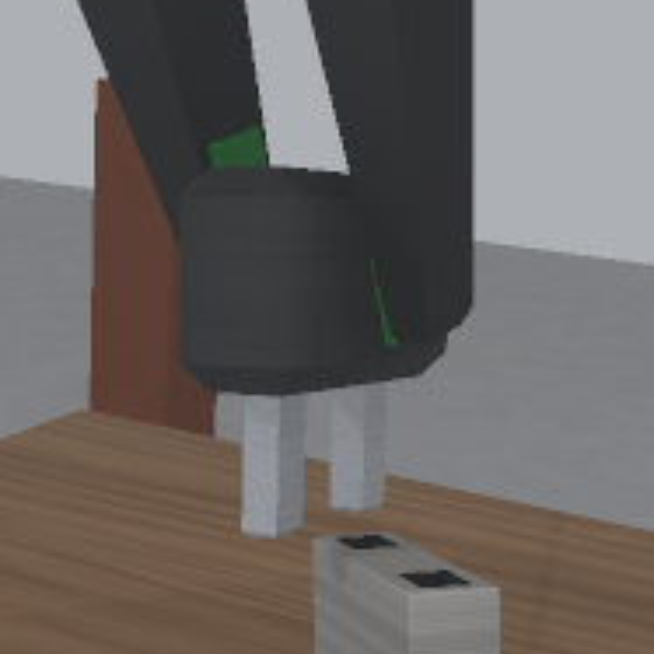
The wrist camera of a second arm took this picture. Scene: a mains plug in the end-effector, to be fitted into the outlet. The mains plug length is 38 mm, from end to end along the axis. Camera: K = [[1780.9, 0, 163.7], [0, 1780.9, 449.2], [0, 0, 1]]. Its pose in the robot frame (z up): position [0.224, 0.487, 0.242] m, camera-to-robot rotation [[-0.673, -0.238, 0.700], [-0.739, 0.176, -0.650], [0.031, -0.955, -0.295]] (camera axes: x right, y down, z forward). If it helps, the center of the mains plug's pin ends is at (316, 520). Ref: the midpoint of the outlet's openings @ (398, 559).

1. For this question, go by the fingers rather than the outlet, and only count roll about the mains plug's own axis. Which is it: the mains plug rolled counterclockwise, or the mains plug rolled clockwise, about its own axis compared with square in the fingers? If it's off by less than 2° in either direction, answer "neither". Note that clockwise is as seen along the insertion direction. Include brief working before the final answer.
Across its leading end, its midline runs from (300, 518) to (333, 522)
Square in the fingers, that would run from (302, 518) to (330, 522)
So it's rolled about 14° counterclockwise
Answer: Counterclockwise
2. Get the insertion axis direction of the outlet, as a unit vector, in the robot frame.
[-0.17, 0.07, -0.98]
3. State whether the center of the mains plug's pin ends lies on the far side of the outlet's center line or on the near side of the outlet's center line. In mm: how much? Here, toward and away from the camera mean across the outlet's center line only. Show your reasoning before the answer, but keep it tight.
Leading end at (316, 520), outlet at (398, 559)
Gap along the axis ≈ 2.4 mm
Pushed straight in, it lands at (317, 541)
Its miss has a component of 18.7 px to the far side
Scale that way ≈ 1.68 px/mm
Offset = 18.7 / 1.68 = 11.1 mm
Answer: 11.1 mm to the far side
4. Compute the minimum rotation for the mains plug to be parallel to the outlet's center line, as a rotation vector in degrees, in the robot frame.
[-2, 2, 1]
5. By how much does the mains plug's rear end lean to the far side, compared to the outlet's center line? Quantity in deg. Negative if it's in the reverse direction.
+1
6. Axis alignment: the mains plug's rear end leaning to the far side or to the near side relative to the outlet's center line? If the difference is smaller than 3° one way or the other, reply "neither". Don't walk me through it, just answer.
neither
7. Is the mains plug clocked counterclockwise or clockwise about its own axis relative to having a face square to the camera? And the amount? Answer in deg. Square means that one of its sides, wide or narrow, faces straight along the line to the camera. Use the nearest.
25° clockwise
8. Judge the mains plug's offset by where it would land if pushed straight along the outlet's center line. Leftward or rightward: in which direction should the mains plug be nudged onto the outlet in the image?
Rightward
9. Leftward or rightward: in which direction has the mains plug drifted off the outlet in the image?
Leftward
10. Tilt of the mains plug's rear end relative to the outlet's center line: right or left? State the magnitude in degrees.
3° right
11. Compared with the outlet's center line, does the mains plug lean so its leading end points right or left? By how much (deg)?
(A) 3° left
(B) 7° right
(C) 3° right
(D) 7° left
A
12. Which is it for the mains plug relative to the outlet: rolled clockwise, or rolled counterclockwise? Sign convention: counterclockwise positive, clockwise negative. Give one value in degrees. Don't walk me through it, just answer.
-41
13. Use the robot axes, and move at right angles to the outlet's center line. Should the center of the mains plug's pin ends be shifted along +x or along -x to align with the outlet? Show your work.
Move right ≈ 8.6 mm, along [-0.74, -0.67, 0.08]
Move to the far side ≈ -11.1 mm, along [0.65, -0.74, -0.17]
x: 8.6 × -0.74 + -11.1 × 0.65 = -13.6 mm
Answer: -x
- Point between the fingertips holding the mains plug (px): (341, 334)
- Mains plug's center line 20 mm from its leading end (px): (321, 339)
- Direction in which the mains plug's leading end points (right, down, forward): [-0.02, 0.99, 0.11]
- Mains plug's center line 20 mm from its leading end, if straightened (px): (312, 339)
